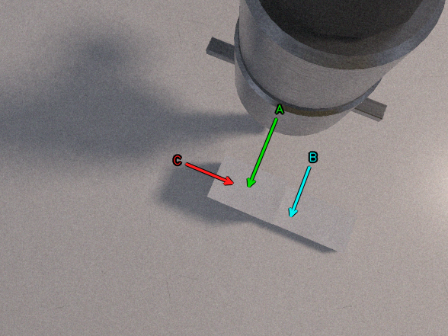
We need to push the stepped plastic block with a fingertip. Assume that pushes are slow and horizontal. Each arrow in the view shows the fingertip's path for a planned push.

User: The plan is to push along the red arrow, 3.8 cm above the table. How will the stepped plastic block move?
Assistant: It slides along with almost no turn.
